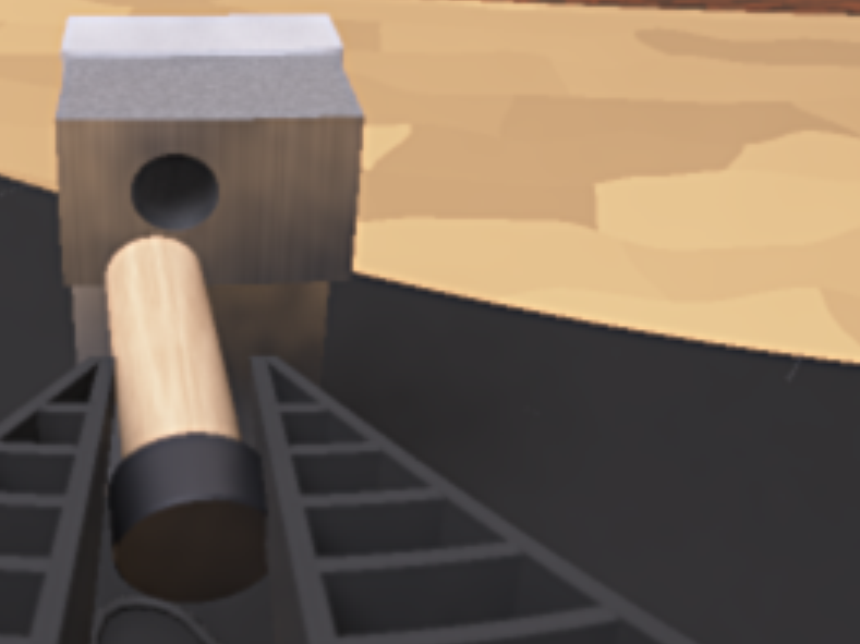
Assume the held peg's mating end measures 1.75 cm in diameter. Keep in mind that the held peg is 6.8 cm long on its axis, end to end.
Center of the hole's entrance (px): (175, 192)
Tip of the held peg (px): (154, 277)
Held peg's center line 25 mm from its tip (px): (167, 359)
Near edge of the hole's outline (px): (174, 153)
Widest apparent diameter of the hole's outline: 89 px
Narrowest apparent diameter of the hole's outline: 76 px
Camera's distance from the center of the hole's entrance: 21.7 cm
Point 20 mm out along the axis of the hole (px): (177, 244)
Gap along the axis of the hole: 26 mm
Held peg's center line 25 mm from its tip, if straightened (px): (154, 360)
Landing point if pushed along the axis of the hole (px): (153, 208)
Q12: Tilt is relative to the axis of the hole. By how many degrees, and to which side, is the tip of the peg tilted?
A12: 5° to the left
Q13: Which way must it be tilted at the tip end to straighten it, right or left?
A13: right
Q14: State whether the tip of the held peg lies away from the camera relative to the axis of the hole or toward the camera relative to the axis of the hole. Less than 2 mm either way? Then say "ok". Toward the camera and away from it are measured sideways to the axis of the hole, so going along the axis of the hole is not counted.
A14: Away
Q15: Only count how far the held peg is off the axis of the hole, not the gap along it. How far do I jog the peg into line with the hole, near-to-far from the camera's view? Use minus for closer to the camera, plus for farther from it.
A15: -4 mm
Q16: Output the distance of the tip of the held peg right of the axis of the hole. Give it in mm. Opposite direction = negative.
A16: -4
